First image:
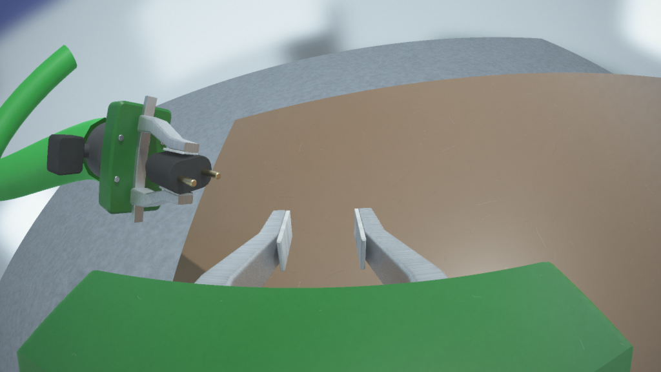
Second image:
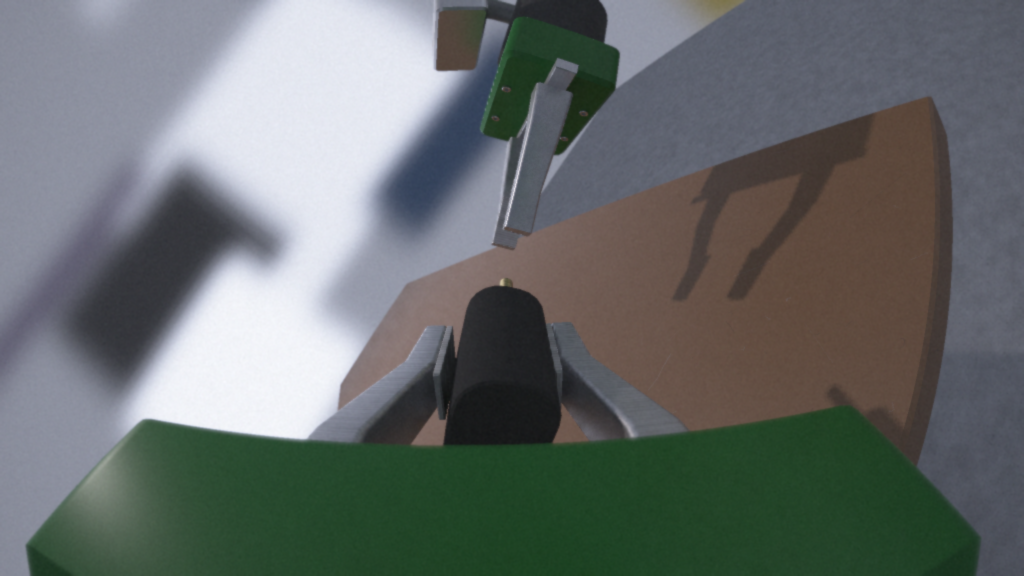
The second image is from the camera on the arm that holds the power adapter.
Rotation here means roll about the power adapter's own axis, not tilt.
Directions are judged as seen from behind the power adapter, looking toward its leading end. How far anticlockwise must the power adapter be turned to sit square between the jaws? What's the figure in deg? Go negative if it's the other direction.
+15
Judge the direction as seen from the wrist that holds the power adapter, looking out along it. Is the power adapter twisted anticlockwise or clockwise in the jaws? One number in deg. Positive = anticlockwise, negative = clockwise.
-15
